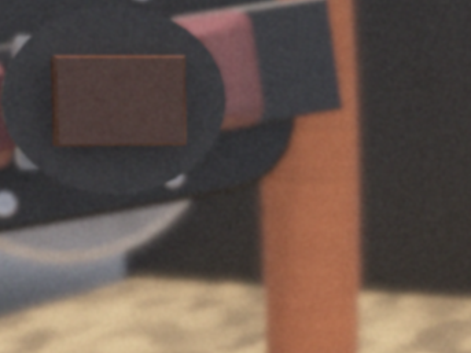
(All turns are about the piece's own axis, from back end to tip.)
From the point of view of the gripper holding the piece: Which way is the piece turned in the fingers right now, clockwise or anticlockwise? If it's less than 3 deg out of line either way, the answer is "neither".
Anticlockwise

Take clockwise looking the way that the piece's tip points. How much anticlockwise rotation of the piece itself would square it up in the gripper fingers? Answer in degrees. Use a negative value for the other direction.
-8.8

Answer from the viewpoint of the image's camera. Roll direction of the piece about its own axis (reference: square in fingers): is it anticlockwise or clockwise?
Clockwise

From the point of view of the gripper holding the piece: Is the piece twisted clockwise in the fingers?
No
